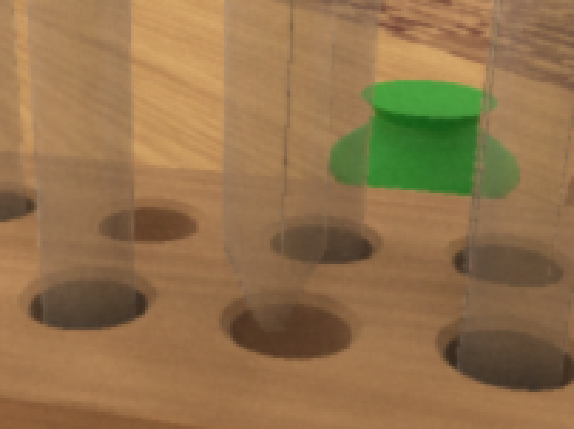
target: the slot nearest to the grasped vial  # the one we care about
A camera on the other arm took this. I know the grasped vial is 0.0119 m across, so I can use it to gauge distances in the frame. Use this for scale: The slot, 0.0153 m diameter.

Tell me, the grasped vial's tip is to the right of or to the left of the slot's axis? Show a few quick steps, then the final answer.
Tip at x=271, y=326, slot at x=290, y=322
Gap along the axis ≈ 1.5 mm
Pushed straight in, it lands at x=271, y=337
Its miss has a component of 18.8 px to the left
Scale that way ≈ 8.19 px/mm
Offset = 18.8 / 8.19 = 2.3 mm
Answer: Left
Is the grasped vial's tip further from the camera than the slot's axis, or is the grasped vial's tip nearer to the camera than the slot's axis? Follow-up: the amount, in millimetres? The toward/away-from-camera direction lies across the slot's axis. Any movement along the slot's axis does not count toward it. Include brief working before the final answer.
Tip at x=271, y=326, slot at x=290, y=322
Gap along the axis ≈ 1.5 mm
Pushed straight in, it lands at x=271, y=337
Its miss has a component of 15.6 px nearer to the camera
Scale that way ≈ 3.97 px/mm
Offset = 15.6 / 3.97 = 3.9 mm
Answer: 3.9 mm nearer
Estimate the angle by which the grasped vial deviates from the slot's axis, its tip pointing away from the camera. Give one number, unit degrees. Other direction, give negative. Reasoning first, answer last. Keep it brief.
If it were straight, the grasped vial would be seen about 61° from end-on
It's seen about 61° from end-on
Its top leans 61 - 61 = 0°
Answer: 0
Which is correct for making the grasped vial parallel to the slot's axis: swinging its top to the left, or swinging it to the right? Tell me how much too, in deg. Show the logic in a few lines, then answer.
Tip at x=271, y=326
30 mm back along its center line: x=278, y=85
If it were straight, that would be at x=281, y=85
The difference has a component of 3.3 px to the left
At about 9.12 px/mm, that's 3.3 / 9.12 = 0.4 mm
Its top leans asin(0.4 / 30) = 1° that way, so its tip points to the right
Answer: 1° right
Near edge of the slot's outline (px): x=289, y=353
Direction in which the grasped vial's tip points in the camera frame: [0.00, 0.93, 0.37]
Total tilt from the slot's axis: 1°
